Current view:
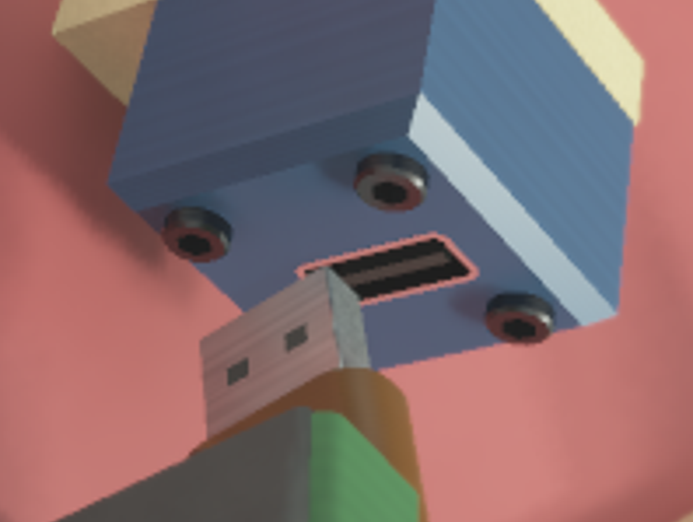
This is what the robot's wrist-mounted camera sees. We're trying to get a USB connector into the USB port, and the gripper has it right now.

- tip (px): [278, 317]
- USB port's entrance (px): [386, 272]
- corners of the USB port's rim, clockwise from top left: [300, 270], [438, 236], [473, 273], [337, 306]
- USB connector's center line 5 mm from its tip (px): [284, 364]
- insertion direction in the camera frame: [0.16, -0.77, 0.62]
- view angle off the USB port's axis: 56 degrees
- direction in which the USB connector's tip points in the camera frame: [-0.10, -0.62, 0.78]
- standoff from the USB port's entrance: 6.8 mm
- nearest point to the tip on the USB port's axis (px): [373, 345]
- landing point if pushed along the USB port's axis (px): [293, 243]

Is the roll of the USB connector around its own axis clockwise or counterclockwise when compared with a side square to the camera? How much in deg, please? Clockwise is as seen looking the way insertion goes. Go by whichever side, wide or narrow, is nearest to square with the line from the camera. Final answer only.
31 degrees counterclockwise

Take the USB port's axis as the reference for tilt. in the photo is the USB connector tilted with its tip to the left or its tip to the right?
left

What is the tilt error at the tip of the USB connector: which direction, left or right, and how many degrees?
Left, 13°

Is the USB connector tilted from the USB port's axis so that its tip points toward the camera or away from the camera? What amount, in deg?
14 degrees away

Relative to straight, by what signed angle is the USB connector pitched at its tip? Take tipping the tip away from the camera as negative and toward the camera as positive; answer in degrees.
-14°

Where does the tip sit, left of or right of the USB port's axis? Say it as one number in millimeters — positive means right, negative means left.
-7.5

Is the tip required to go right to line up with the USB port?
yes

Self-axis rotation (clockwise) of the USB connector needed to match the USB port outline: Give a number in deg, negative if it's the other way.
2

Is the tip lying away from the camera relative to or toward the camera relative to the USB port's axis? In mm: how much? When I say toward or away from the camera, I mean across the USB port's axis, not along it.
1.5 mm toward

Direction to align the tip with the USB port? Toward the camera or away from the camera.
away
